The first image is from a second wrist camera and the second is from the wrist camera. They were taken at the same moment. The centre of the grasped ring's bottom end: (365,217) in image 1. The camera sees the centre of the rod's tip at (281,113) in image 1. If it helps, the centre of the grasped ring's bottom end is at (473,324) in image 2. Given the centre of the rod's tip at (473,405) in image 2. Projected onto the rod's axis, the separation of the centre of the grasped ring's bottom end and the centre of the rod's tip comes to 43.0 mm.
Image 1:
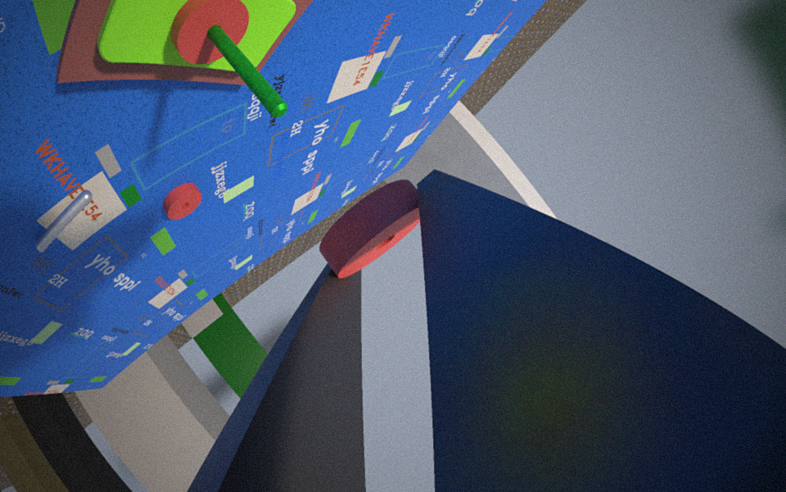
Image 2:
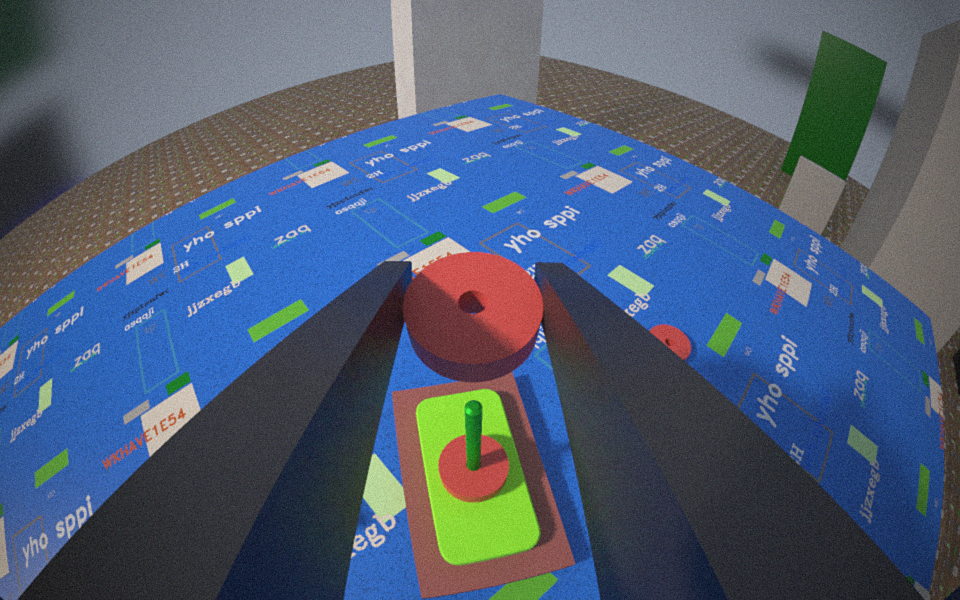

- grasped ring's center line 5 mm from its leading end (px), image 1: (376,231)
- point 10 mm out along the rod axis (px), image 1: (299,134)
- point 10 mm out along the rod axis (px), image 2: (473,389)
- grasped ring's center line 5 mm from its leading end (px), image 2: (473,311)
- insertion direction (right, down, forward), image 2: [-0.01, 0.71, 0.70]
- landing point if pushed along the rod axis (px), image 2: (473,412)
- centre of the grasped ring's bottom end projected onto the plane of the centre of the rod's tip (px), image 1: (277,111)
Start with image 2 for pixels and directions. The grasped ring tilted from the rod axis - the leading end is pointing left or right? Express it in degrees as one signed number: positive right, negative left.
1
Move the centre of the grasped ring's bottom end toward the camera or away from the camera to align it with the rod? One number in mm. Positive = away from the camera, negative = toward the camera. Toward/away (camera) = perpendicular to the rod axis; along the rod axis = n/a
2.7
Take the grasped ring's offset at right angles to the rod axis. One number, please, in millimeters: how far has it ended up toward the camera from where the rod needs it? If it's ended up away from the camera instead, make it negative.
+2.7 mm
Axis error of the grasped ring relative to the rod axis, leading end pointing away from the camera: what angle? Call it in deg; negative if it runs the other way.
8
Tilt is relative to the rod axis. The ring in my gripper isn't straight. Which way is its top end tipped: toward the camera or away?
Toward the camera.
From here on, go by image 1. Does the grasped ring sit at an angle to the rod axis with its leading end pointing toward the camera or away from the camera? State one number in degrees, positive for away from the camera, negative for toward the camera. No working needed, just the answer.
7
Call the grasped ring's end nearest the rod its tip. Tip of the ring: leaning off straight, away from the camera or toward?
Away
